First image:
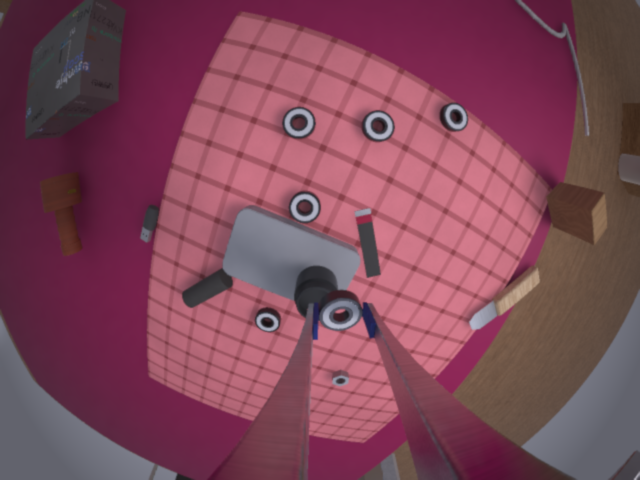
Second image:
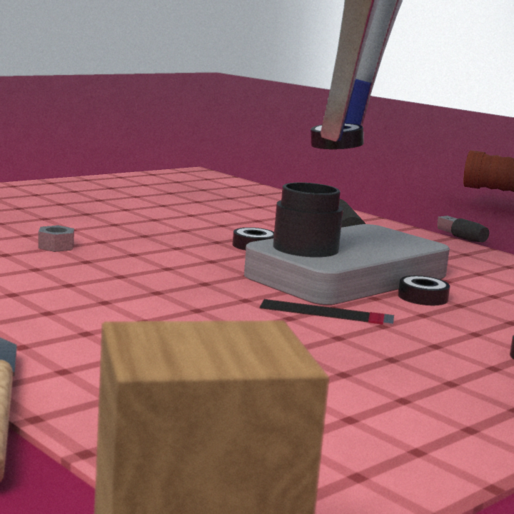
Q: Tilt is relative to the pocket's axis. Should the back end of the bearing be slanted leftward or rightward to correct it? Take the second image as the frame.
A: It should be slanted rightward.
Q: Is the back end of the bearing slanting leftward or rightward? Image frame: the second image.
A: It slants leftward.
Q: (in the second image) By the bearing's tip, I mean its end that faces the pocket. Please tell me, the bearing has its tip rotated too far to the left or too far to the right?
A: Too far to the right.
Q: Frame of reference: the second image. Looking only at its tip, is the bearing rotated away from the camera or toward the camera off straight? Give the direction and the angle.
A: Away from the camera, 2.4°
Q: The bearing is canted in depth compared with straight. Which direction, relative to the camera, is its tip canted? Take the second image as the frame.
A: Away from the camera
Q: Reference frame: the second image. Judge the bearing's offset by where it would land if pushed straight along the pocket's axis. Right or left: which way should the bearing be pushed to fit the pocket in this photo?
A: It should be pushed to the left.
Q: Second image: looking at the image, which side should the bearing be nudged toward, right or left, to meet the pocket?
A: left
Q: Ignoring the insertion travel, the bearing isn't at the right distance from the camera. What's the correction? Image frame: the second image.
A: Move it farther from the camera.
